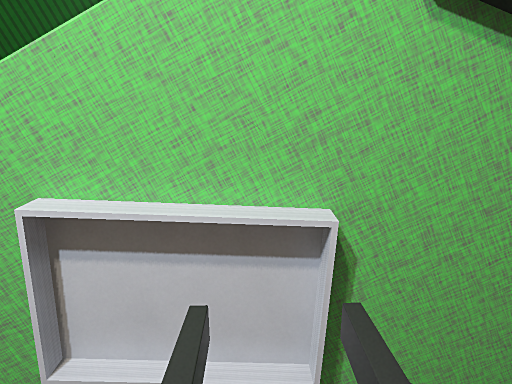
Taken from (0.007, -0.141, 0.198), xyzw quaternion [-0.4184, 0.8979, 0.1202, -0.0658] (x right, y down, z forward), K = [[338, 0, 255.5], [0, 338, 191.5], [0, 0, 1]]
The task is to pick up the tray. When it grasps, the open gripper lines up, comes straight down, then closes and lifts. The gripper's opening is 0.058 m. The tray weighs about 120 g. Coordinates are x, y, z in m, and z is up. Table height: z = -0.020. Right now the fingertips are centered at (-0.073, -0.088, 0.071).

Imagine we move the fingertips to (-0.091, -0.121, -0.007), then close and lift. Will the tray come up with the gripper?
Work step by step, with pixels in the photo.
Open fingertips: (278, 236) and (366, 234)
Their height above the table: 0.013 m
Way in: clear.
The fingers overlap it by 0.011 m from their tips.
Width at the pads: 0.004 m
Once gripped, the pads press on it head-on.
Weight: about 120 g
Center of mass: (185, 293), 0.109 m horizontally from the middle of where it's gripped
The pads can hold that.
Answer: Yes.
